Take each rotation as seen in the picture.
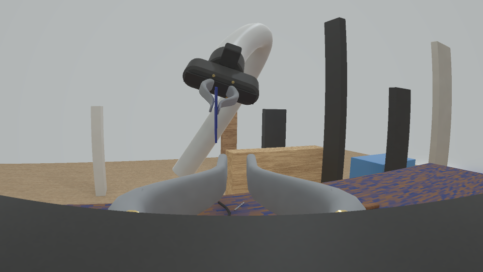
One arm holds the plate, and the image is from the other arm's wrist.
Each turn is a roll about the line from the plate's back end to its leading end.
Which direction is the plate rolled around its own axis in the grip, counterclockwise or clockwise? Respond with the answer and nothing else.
counterclockwise
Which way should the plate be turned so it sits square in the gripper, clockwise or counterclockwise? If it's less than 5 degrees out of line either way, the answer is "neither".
clockwise
